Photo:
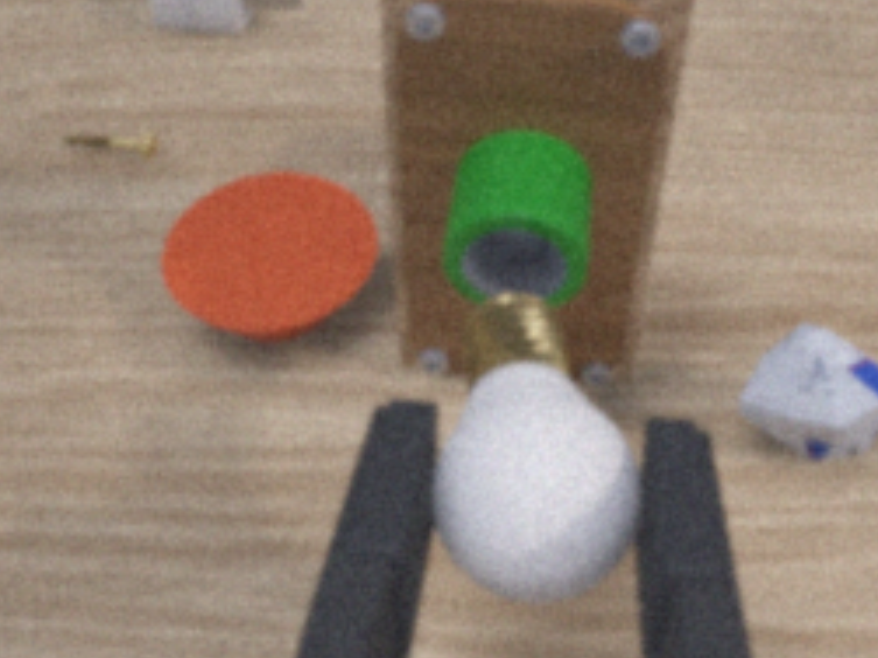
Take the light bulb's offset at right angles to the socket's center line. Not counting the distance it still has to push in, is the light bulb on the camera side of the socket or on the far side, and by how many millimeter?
On the far side, 3.4 mm.
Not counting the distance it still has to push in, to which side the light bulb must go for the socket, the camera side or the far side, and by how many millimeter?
To the camera side, 3.4 mm.
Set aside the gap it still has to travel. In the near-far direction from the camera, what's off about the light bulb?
It's too far from the camera.
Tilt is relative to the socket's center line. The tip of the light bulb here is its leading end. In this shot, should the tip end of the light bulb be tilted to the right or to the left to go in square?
It should be tilted to the right.
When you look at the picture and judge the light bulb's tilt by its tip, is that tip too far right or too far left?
The tip is too far left.
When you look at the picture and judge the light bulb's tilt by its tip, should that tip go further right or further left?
The tip should go further right.
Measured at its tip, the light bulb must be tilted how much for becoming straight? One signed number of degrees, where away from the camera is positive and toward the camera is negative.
-5°
